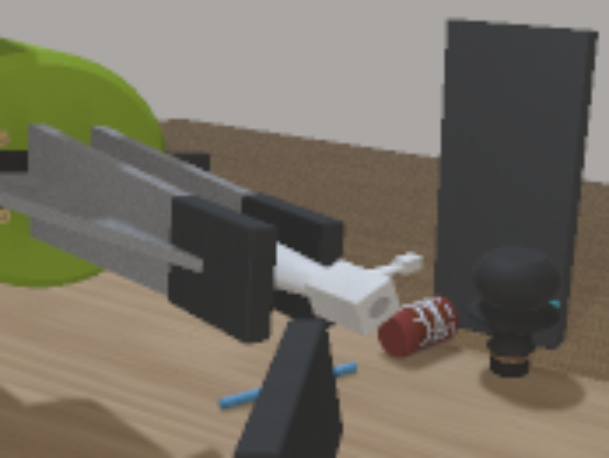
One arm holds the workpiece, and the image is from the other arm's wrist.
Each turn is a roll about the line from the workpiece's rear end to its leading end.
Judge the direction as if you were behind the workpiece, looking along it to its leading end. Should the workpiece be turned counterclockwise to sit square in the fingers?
Yes
